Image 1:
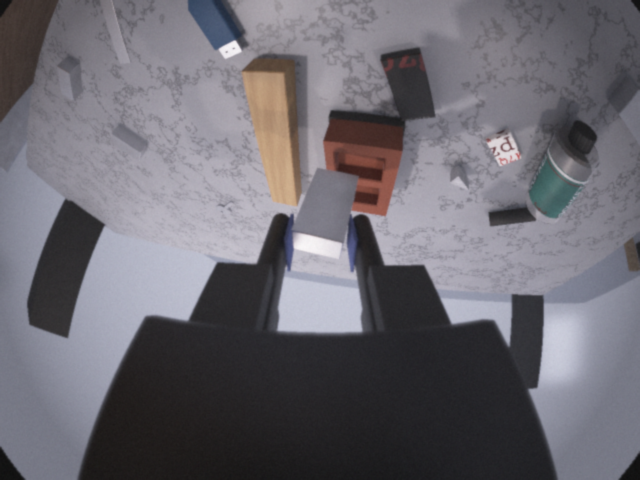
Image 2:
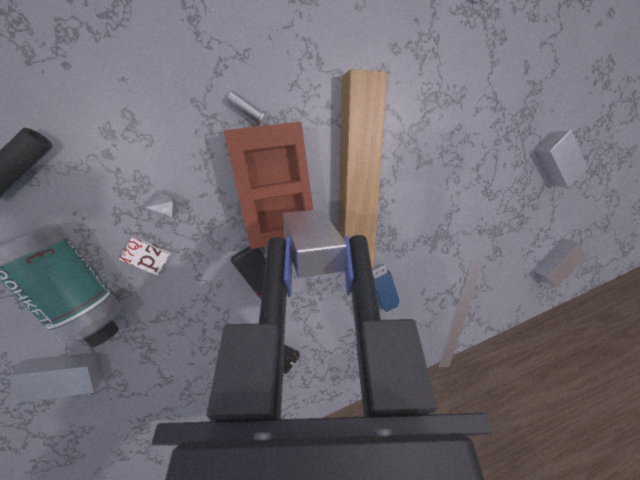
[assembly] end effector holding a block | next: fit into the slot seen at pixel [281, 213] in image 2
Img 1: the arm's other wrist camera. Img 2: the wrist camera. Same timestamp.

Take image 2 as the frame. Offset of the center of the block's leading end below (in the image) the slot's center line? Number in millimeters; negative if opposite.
3

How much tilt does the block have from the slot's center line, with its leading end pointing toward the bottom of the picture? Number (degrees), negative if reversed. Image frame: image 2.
-10

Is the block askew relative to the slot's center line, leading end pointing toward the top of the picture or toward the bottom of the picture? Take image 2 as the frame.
up

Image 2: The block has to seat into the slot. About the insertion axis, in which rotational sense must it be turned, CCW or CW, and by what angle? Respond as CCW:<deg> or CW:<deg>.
CCW:6

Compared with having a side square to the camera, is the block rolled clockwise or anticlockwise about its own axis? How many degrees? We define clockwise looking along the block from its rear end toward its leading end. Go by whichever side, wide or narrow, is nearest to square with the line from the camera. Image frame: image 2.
23° clockwise
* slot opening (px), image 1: (359, 167)
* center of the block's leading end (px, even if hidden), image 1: (336, 181)
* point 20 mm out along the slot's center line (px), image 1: (354, 191)
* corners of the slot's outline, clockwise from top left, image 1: (334, 152), (385, 159), (381, 182), (335, 175)
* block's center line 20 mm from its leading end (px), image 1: (329, 204)
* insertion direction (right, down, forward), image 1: [0.23, -0.88, 0.41]
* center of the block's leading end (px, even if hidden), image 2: (302, 222)
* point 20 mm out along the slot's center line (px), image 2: (284, 220)
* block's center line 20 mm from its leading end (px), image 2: (309, 236)
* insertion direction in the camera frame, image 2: [-0.23, -0.30, 0.92]
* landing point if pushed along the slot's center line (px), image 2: (298, 216)
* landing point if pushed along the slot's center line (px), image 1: (341, 161)

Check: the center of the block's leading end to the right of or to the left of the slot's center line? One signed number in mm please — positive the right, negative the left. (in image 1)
-12

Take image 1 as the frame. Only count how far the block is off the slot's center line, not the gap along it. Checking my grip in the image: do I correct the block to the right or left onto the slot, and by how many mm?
Right, 12 mm

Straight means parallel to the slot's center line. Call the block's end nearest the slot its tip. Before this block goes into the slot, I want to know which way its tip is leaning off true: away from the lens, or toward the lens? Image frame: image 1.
Away from the lens
